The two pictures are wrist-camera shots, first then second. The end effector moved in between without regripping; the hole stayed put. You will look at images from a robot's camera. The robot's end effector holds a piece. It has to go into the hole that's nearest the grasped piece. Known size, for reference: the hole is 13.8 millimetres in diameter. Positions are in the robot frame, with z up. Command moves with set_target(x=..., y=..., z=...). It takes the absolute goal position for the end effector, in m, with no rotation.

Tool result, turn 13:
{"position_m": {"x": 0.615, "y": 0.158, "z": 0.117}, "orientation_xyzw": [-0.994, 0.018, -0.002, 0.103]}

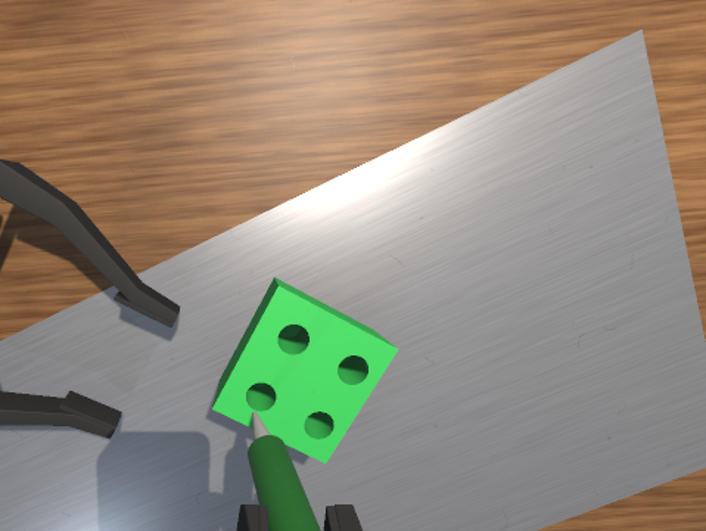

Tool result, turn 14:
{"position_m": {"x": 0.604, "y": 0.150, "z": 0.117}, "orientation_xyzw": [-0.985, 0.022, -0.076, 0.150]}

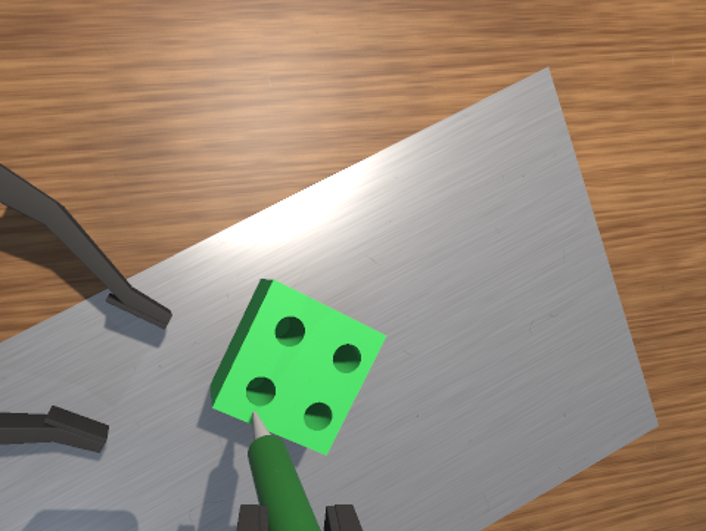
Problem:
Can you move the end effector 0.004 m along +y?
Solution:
set_target(x=0.604, y=0.154, z=0.117)
